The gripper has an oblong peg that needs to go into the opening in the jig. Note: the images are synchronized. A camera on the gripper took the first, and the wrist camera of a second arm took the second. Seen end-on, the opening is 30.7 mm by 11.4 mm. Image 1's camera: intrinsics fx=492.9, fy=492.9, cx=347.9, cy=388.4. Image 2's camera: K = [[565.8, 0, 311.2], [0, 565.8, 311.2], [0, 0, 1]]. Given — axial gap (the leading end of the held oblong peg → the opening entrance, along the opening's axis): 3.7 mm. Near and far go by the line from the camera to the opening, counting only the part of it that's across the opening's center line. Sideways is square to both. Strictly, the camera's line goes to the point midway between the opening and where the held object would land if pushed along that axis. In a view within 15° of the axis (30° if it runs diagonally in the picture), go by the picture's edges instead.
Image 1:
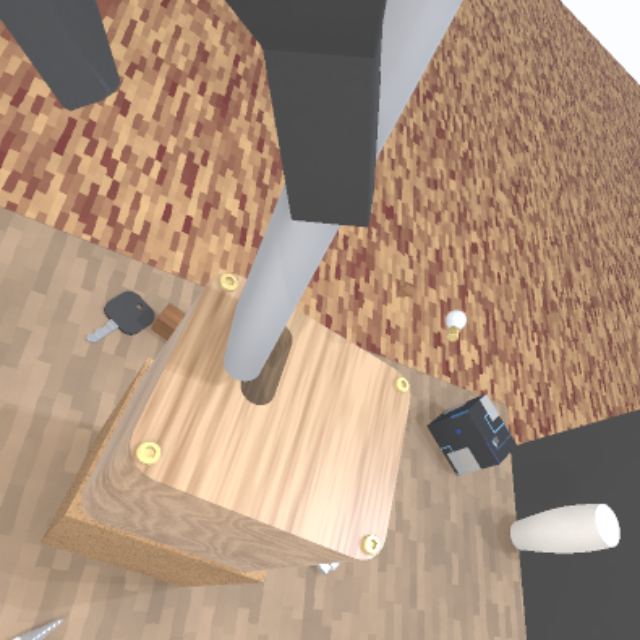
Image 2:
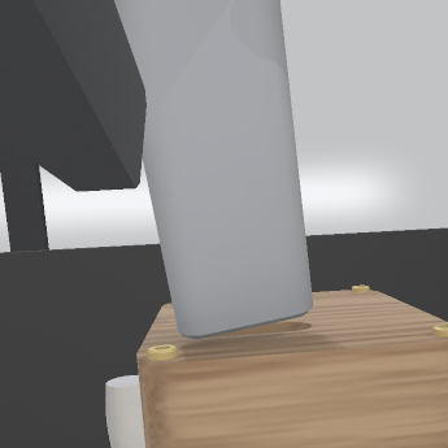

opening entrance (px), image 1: [267, 361]
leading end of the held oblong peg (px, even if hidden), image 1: [246, 340]
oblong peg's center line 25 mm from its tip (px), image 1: [271, 286]
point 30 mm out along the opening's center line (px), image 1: [317, 319]
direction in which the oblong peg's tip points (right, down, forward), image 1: [-0.41, 0.48, 0.77]
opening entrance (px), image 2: [248, 329]
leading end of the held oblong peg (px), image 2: [247, 321]
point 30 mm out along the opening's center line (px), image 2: [240, 200]
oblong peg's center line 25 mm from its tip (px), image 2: [230, 208]
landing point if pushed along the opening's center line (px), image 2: [248, 337]
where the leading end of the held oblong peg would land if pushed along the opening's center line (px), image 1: [241, 345]
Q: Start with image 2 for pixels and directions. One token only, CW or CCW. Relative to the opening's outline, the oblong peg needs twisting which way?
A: CW
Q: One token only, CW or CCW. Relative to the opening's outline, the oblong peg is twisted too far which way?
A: CCW
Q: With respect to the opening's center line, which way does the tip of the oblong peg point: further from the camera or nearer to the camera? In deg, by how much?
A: 11° further
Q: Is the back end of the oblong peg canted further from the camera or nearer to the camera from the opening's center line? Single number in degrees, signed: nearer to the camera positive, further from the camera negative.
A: 11
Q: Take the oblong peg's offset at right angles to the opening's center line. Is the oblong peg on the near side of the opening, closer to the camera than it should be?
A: Yes
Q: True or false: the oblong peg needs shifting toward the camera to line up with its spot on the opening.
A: False
